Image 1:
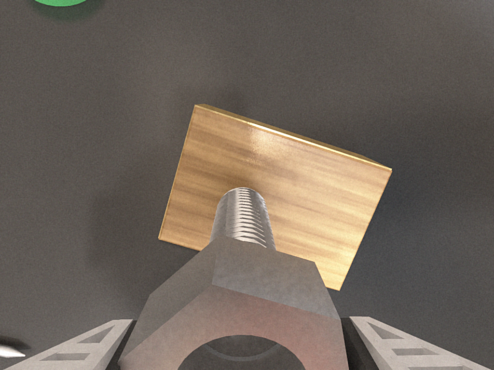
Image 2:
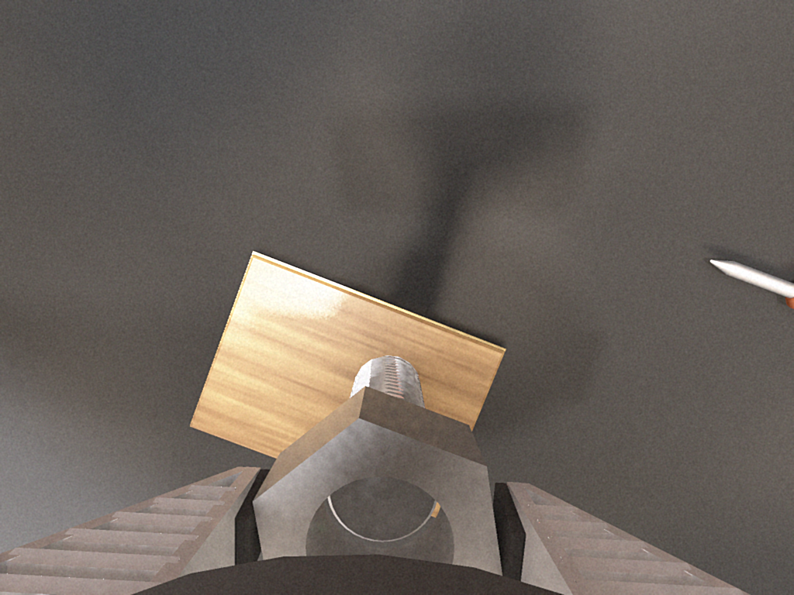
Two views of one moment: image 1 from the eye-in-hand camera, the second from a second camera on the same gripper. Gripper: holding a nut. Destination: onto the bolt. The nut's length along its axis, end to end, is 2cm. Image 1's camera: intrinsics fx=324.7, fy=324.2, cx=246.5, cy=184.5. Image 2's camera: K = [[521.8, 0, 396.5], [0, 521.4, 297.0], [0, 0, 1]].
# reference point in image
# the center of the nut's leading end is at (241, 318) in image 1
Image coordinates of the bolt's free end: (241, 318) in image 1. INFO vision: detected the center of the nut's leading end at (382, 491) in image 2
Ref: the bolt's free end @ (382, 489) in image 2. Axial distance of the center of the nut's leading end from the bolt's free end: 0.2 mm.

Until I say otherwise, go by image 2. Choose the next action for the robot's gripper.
It's lined up and straight, so guide it straight on.
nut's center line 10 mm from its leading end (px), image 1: (241, 349)
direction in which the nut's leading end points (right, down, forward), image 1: [-0.01, -0.25, 0.97]
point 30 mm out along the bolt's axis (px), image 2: (378, 583)
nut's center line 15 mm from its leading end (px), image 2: (380, 530)
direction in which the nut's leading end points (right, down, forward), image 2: [-0.01, -0.09, 1.00]
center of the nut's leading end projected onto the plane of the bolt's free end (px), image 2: (382, 490)
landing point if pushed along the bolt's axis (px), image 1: (241, 318)
